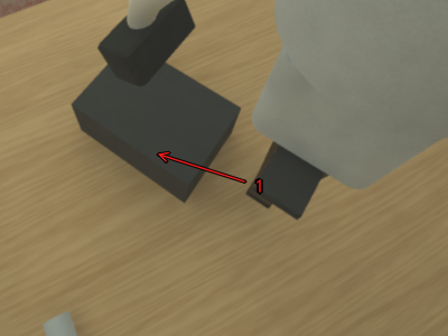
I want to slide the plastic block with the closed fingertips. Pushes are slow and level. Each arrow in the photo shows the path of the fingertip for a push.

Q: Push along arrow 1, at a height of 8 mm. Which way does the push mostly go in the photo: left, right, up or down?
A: left

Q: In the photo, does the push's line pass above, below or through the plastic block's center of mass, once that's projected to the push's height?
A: Below it

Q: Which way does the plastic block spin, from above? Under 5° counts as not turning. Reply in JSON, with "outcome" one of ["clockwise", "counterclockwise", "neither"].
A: {"outcome": "clockwise"}
